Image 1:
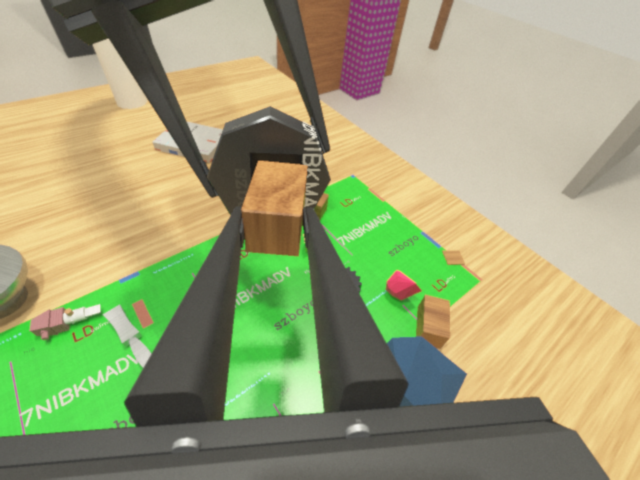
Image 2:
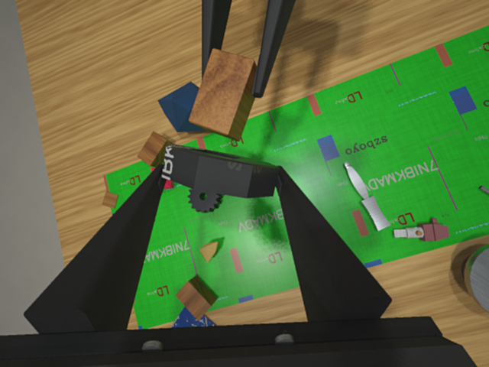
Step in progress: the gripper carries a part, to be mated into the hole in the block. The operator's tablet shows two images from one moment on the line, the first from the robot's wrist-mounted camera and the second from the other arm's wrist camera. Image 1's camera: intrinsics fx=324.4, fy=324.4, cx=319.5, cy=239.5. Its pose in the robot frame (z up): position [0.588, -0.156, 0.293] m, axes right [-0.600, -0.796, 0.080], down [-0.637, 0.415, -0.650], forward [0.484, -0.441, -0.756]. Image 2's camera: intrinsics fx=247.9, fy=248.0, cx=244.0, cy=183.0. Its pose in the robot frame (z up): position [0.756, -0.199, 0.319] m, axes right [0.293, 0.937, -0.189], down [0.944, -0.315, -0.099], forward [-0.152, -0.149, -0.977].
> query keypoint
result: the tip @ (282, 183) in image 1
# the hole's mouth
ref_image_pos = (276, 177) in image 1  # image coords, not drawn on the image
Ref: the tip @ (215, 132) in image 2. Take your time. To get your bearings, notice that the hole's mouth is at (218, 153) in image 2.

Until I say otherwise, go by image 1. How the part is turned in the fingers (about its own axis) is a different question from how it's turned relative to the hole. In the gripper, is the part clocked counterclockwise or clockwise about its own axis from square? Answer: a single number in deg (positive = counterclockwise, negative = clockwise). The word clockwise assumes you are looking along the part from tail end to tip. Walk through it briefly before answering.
Across its tip, its midline runs from (260, 181) to (304, 185)
Square in the fingers, that would run from (260, 181) to (304, 185)
So it's rolled about 0°
Final answer: 0
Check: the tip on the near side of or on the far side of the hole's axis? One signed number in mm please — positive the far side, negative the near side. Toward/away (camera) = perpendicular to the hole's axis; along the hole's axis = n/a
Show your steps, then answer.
Image 1: tip at (282, 183), hole at (276, 177)
Image 2: tip at (215, 132), hole at (218, 153)
Let g be the gap along the axis, d the offset away from image 1's camera, and s the offset to the right in image 1
s ≈ 3.5 mm
In image 1 it looks 3.1 mm out along the axis: 0.45 g + 0.89 d - 0.02 s = 3.1
In image 2 it looks 11.9 mm out along the axis: 1.0 g + 0.05 d + 0.02 s = 11.9
Solving: g = 12.0 mm, d = -2.5 mm
Final answer: -2.5
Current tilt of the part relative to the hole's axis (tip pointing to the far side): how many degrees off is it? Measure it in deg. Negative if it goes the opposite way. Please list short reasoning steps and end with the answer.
Tip at (282, 183)
30 mm back along its center line: (275, 219)
If it were straight, that would be at (284, 215)
The difference has a component of 4.5 px to the far side
At about 1.85 px/mm, that's 4.5 / 1.85 = 2.4 mm
Its tail end leans asin(2.4 / 30) = 5° that way, so its tip points to the near side
Final answer: -5
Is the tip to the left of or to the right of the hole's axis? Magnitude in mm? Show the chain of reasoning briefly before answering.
Tip at (282, 183), hole at (276, 177)
Gap along the axis ≈ 12.0 mm
Pushed straight in, it lands at (282, 173)
Its miss has a component of 6.5 px right
Scale that way ≈ 1.83 px/mm
Offset = 6.5 / 1.83 = 3.6 mm
Final answer: 3.6 mm right
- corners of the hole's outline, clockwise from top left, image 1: (249, 152), (302, 154), (299, 199), (251, 198)
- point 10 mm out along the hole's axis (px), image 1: (276, 185)
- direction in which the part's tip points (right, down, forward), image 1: [0.03, -0.67, 0.74]
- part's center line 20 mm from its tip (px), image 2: (226, 99)
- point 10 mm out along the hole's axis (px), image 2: (221, 137)
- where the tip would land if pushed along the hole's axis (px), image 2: (211, 152)
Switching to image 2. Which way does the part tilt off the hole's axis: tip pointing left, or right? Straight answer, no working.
left
